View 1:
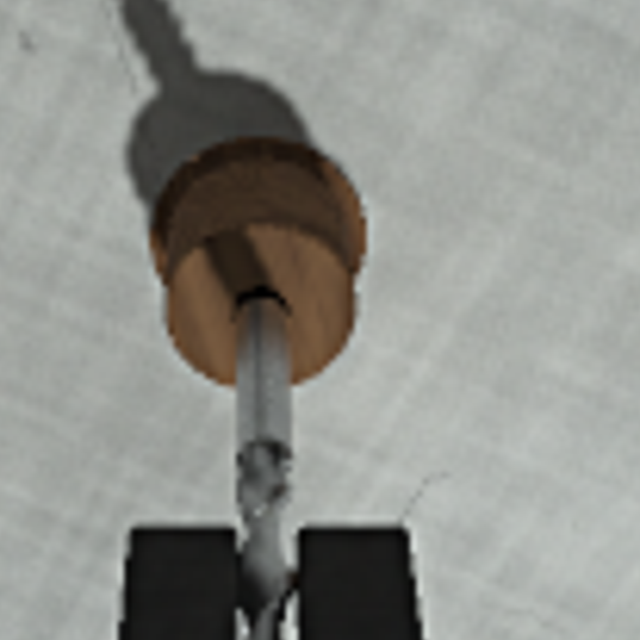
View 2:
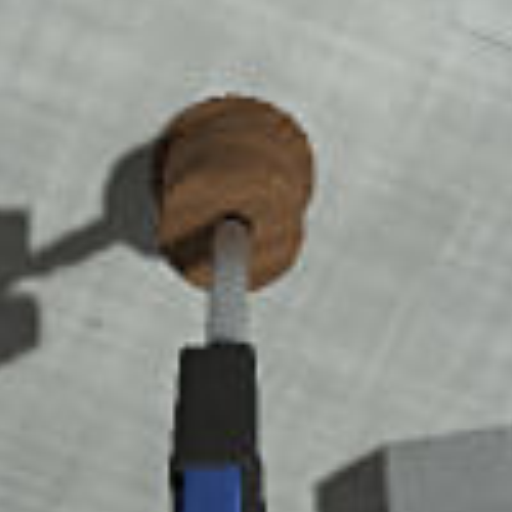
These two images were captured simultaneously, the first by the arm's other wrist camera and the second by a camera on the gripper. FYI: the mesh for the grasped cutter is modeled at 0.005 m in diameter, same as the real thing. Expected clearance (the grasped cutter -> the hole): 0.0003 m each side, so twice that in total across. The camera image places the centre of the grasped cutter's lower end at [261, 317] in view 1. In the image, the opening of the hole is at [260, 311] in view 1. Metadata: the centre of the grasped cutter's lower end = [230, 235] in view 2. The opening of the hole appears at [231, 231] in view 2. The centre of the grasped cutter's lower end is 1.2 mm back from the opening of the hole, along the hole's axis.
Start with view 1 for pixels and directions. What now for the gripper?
It's lined up and straight, so slide it straight in.
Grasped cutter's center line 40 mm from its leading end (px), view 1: [267, 562]
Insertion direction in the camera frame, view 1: [0.02, -0.53, 0.85]
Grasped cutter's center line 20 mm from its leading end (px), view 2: [227, 324]
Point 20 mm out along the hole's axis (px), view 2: [227, 319]
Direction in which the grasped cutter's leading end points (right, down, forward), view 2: [-0.03, -0.28, 0.96]
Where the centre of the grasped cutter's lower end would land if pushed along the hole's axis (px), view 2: [231, 230]
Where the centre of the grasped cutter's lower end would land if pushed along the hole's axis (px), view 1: [261, 311]
